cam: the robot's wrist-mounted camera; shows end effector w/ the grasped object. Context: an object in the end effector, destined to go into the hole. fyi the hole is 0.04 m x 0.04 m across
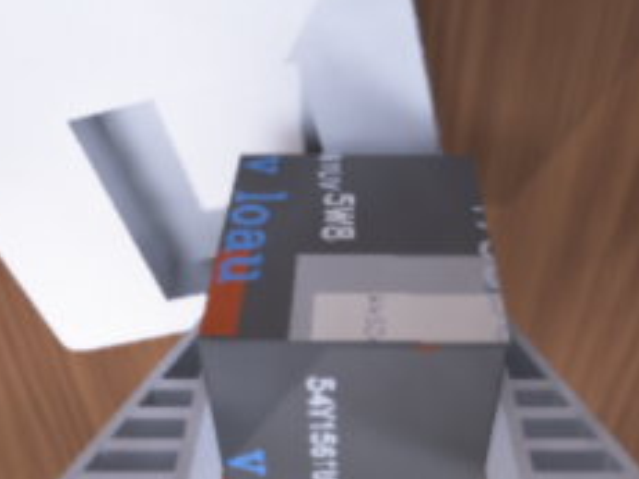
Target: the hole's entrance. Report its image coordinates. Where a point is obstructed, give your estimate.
[222, 197]

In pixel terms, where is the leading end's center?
[355, 247]

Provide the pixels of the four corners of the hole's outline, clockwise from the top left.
[65, 120], [296, 62], [358, 264], [166, 302]

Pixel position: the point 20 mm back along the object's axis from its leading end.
[354, 318]

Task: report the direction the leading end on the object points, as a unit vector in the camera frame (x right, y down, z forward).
[0.01, -0.70, 0.71]

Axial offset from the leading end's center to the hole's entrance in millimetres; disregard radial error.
1.5 mm

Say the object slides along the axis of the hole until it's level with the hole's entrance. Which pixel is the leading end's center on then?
[355, 243]

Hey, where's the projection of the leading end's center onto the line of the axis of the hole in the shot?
[221, 202]

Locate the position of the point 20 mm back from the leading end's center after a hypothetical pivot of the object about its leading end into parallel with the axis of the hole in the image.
[354, 318]

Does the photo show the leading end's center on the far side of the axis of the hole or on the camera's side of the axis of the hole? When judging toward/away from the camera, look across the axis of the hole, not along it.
Far side

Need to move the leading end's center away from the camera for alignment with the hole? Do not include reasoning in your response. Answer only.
No

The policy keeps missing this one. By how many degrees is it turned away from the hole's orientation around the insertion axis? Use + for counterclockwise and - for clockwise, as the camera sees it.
-14°

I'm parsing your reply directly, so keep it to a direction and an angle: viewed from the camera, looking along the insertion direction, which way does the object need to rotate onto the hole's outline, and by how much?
counterclockwise 14°

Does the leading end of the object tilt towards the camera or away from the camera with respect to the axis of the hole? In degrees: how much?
0°

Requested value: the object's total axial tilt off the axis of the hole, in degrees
0
